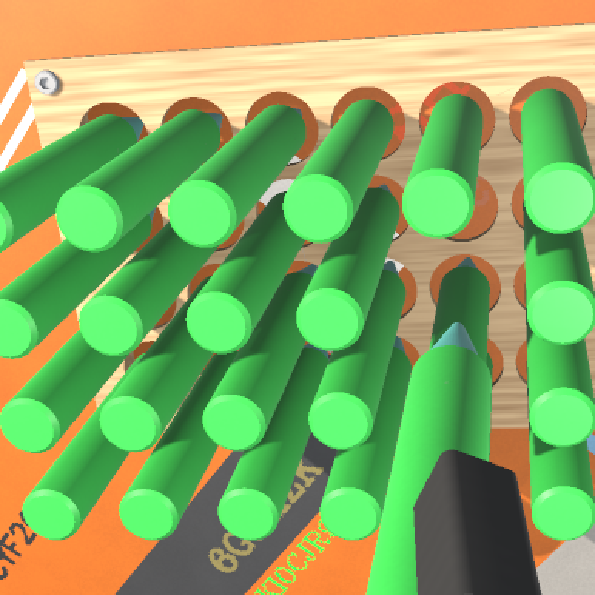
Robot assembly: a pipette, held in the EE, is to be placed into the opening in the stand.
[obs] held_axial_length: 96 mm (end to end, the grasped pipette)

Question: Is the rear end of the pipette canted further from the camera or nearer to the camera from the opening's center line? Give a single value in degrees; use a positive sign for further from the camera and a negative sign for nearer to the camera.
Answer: 0
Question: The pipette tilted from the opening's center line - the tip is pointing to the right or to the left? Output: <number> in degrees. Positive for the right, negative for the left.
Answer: 0
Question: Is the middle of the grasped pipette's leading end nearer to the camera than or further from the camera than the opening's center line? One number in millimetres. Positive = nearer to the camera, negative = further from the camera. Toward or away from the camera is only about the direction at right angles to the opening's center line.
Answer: 1.8
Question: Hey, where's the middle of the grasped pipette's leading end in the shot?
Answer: (457, 328)
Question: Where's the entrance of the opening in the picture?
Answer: (461, 207)
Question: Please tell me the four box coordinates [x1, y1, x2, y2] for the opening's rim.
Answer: [424, 170, 498, 242]
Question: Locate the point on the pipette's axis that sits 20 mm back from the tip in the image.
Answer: (451, 375)
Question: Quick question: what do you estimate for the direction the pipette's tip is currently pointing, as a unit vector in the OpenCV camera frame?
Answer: [0.11, -0.40, 0.91]
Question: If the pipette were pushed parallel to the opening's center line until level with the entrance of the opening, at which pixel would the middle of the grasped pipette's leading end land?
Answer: (472, 201)
